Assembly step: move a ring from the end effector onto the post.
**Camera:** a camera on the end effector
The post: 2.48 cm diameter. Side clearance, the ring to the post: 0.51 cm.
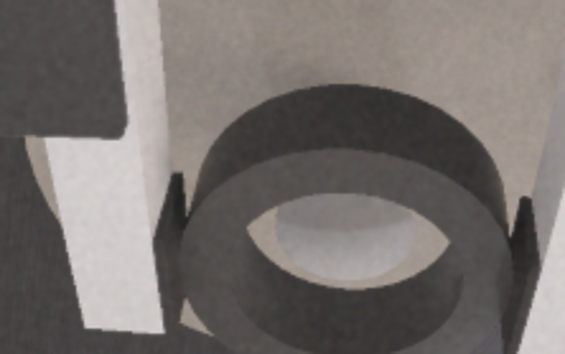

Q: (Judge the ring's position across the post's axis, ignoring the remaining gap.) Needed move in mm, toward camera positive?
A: -11.7 mm

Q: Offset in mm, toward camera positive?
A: 11.7 mm

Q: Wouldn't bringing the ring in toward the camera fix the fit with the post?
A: No
